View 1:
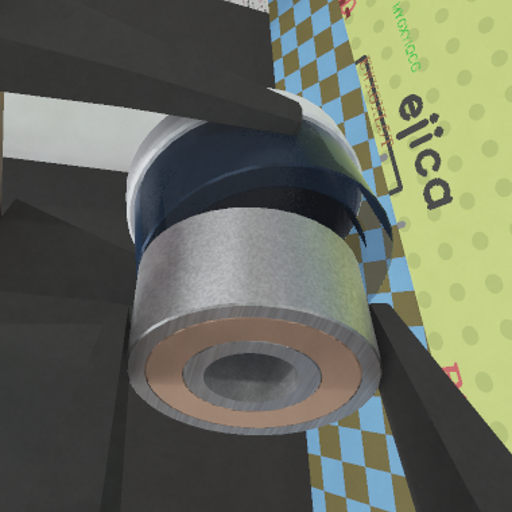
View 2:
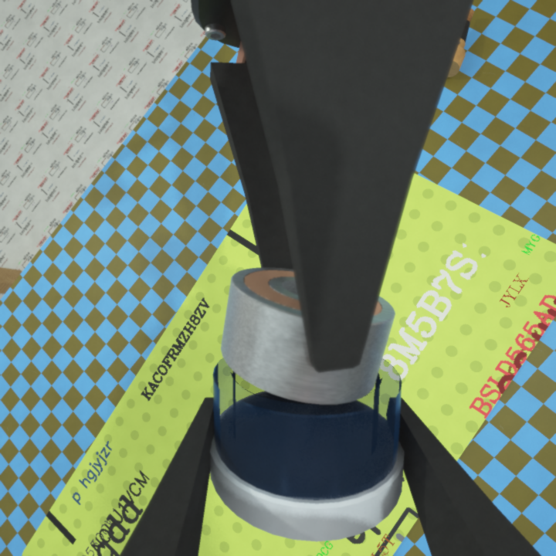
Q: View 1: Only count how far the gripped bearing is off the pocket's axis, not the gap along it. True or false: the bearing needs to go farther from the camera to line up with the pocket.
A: True
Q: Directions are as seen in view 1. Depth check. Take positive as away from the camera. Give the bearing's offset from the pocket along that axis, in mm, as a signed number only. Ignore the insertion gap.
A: -5
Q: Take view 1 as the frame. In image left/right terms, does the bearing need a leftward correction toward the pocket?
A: No
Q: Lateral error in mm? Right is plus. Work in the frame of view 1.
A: -4 mm
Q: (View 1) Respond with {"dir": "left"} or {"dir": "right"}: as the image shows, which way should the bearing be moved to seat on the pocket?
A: {"dir": "right"}
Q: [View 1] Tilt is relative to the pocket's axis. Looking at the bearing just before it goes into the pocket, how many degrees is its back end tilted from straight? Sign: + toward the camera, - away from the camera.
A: -6°
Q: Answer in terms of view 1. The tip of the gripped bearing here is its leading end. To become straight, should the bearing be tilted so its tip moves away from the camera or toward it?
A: It should be tilted so its tip moves away from the camera.
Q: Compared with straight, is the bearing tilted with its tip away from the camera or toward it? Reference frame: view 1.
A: It's tilted with its tip toward the camera.
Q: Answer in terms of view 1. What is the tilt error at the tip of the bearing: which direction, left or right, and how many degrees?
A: Right, 11°
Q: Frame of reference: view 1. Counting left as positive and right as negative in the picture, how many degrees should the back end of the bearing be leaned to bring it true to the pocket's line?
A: -11°
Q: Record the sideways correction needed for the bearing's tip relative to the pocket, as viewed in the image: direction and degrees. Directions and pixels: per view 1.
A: Left, 11°
